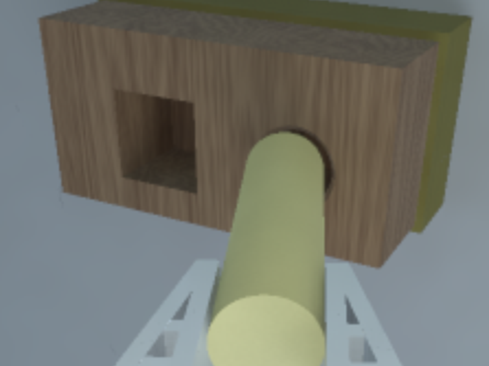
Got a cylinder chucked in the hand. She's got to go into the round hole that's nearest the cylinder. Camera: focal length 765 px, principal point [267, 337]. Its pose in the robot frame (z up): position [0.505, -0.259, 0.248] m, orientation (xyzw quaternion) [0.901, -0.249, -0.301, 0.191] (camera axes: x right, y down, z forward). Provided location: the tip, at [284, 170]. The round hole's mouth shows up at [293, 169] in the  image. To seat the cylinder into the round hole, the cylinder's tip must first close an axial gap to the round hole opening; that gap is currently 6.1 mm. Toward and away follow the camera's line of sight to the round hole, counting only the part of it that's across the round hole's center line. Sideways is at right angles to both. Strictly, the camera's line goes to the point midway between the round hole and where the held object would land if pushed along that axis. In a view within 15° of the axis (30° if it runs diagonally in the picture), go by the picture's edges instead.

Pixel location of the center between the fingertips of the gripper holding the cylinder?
[272, 296]

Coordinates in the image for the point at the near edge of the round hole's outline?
[321, 148]

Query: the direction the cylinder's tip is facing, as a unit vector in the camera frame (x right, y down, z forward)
[0.06, -0.55, 0.84]

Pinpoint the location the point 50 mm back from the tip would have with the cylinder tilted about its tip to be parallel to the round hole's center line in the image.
[185, 247]

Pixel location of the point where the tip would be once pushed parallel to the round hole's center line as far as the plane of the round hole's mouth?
[294, 163]

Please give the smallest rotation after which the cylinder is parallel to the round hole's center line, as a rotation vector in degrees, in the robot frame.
[-14, -18, 0]

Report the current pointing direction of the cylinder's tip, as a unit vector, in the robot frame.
[-0.31, 0.24, -0.92]

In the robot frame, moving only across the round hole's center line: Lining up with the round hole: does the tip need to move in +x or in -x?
-x

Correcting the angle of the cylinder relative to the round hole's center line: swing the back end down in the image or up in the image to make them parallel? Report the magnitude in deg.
Up, 15°

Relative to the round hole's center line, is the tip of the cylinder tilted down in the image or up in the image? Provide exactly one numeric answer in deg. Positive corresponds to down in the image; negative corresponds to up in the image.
-15

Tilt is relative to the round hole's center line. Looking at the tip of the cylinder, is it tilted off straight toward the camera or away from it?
Away

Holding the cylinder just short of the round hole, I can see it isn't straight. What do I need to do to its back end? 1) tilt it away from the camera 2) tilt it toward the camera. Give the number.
1

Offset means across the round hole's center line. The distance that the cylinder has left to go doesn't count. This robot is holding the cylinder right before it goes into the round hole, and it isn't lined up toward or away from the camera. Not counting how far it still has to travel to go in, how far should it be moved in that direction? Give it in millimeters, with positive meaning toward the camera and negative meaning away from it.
-1.4 mm

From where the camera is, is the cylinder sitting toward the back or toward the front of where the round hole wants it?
front
